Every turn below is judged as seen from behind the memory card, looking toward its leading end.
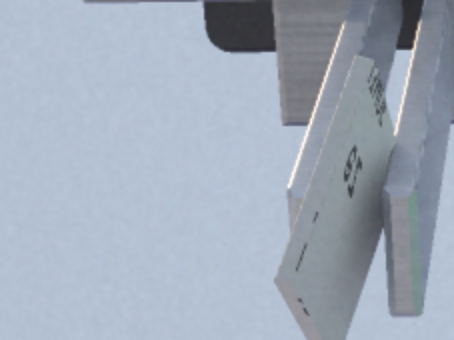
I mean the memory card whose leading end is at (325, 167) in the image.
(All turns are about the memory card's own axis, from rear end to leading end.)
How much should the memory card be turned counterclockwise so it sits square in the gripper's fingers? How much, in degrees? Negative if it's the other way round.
-17
